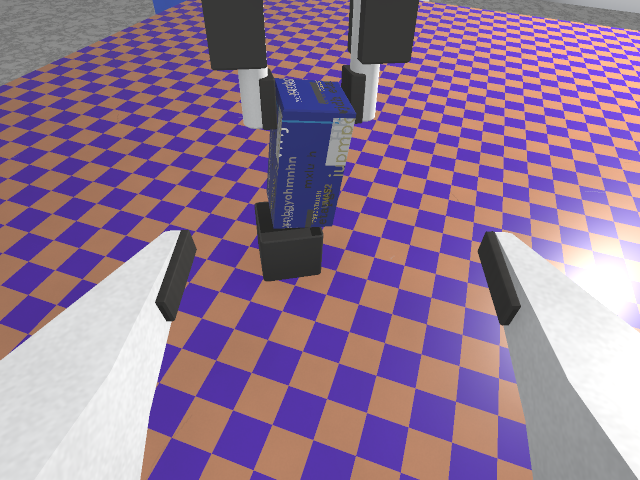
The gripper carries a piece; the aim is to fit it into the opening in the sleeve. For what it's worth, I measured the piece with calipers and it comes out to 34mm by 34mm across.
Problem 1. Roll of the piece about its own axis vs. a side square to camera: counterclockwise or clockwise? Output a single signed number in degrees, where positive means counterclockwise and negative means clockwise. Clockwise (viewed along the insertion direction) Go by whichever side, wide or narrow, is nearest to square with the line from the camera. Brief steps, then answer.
Across its leading end, its midline runs from (271, 210) to (324, 208)
Square to the camera, that would run from (271, 205) to (325, 213)
So it's rolled about 15° counterclockwise
=> 15
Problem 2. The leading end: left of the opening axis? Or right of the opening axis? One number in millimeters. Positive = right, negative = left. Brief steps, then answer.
Leading end at (298, 209), opening at (287, 218)
Gap along the axis ≈ 7.1 mm
Pushed straight in, it lands at (298, 218)
Its miss has a component of 10.4 px right
Scale that way ≈ 1.64 px/mm
Offset = 10.4 / 1.64 = 6.3 mm
=> 6.3
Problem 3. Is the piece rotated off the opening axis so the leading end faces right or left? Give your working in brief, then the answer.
Leading end at (298, 209)
50 mm back along its center line: (308, 133)
If it were straight, that would be at (298, 134)
The difference has a component of 9.8 px right
At about 1.96 px/mm, that's 9.8 / 1.96 = 5.0 mm
Its top leans asin(5.0 / 50) = 6° that way, so its leading end points left
=> Left
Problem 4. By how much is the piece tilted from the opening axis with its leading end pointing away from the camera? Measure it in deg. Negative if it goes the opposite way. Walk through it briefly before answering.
If it were straight, the piece would be seen about 50° from end-on
It's seen about 51° from end-on
Its top leans 51 - 50 = 1° away from the camera, so its leading end points towards the camera
=> -1
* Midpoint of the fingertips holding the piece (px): (310, 119)
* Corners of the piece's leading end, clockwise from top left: (267, 193), (318, 192), (330, 226), (274, 228)
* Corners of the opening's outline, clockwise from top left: (256, 203), (310, 197), (321, 234), (262, 242)
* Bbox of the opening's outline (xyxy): [256, 197, 321, 242]
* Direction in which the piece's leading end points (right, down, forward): [-0.14, 0.71, 0.69]
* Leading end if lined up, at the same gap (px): (287, 209)
